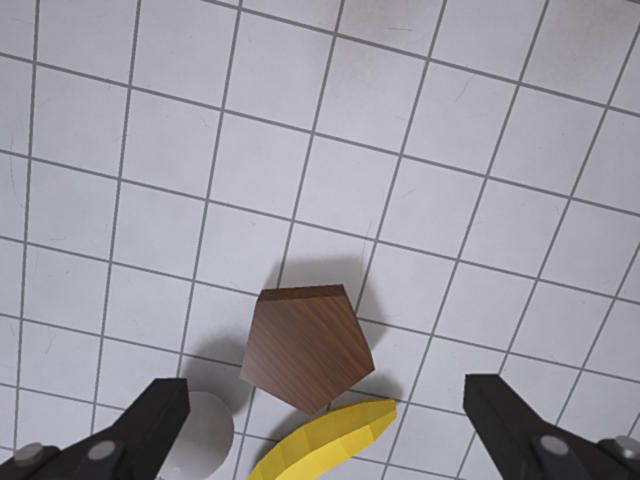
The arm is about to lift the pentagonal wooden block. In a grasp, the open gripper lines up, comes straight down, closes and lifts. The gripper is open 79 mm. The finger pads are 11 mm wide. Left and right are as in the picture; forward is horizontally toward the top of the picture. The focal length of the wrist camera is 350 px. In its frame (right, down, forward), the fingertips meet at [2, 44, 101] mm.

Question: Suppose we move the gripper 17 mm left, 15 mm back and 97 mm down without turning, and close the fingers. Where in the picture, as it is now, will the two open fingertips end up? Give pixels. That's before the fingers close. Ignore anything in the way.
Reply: [224, 304] and [362, 302]

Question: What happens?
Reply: It's held firmly, and lifts cleanly.

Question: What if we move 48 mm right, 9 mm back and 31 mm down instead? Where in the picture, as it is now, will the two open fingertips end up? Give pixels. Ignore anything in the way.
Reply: [347, 362] and [556, 359]

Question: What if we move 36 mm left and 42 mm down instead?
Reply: [140, 325] and [334, 322]

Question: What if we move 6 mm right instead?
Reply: [209, 394] and [483, 390]
